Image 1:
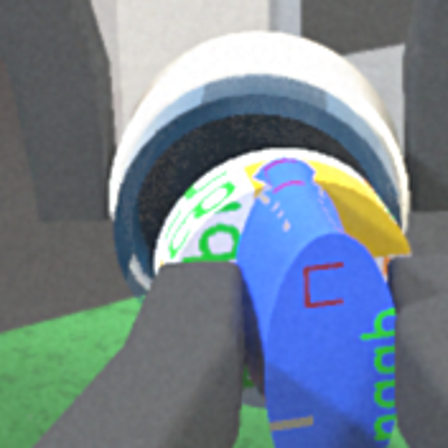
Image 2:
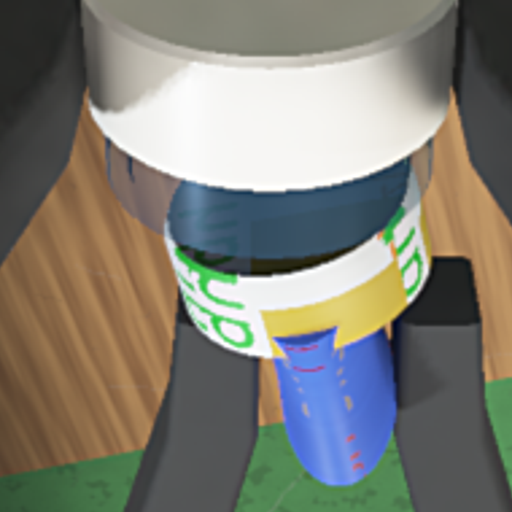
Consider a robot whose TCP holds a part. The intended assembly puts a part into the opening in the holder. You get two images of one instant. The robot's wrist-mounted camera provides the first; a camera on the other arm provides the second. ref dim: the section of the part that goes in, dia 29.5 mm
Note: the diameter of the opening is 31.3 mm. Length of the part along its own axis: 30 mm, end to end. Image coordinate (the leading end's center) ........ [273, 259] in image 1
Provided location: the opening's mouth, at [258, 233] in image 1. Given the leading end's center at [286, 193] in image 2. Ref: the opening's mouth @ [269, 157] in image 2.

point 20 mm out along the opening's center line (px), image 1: [253, 299]
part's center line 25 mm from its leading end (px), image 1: [322, 355]
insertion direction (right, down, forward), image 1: [-0.04, -0.40, 0.92]
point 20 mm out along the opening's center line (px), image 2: [269, 299]
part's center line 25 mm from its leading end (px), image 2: [330, 353]
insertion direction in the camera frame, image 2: [0.00, -0.87, -0.49]
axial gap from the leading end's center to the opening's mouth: 6 mm
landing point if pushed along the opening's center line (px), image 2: [287, 151]
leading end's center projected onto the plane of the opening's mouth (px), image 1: [274, 241]
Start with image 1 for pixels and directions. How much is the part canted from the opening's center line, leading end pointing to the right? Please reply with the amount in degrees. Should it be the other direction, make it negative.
-13
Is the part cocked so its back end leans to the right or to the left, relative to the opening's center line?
right
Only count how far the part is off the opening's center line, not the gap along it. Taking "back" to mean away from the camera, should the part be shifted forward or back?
forward
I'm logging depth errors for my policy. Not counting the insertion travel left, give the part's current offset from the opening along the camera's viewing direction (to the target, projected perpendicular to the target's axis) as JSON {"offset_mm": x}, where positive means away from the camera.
{"offset_mm": 1}
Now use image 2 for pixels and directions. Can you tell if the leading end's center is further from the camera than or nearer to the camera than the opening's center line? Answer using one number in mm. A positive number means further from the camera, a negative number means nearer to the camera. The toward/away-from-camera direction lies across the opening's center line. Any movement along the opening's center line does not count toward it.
+1
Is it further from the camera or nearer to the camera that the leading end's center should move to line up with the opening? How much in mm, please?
nearer, 1 mm
